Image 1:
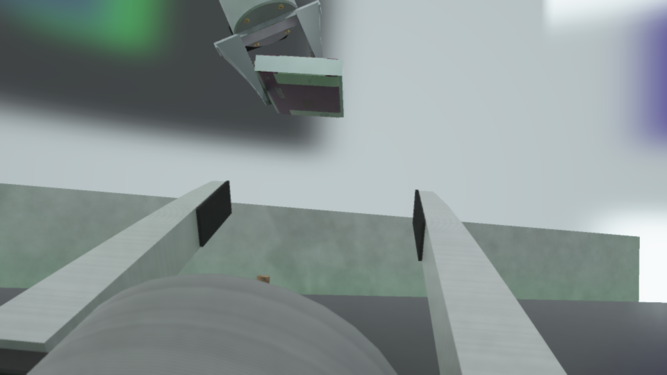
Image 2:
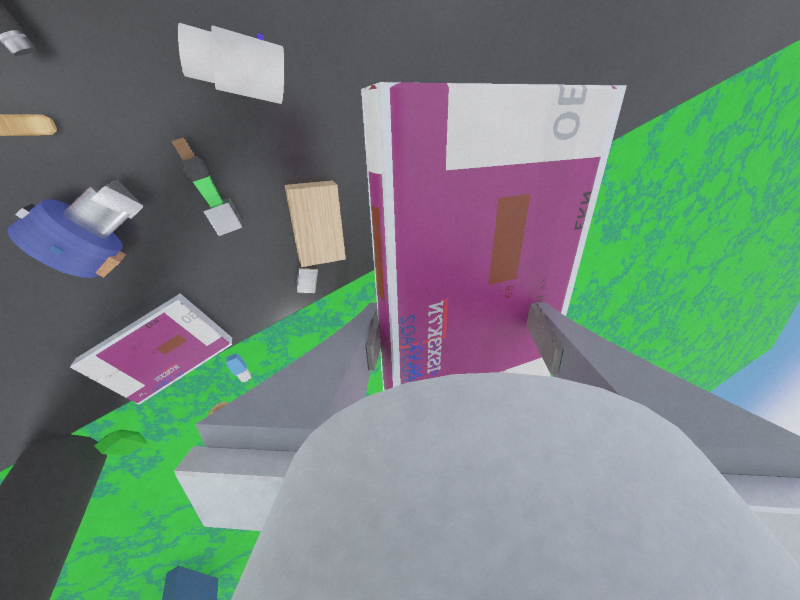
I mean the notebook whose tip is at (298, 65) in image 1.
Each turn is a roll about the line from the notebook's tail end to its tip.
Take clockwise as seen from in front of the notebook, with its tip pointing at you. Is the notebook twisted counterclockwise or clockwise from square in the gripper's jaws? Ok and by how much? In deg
clockwise, 28°

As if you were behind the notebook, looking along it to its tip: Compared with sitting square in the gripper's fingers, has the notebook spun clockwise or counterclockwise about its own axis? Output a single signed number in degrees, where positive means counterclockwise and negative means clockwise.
28
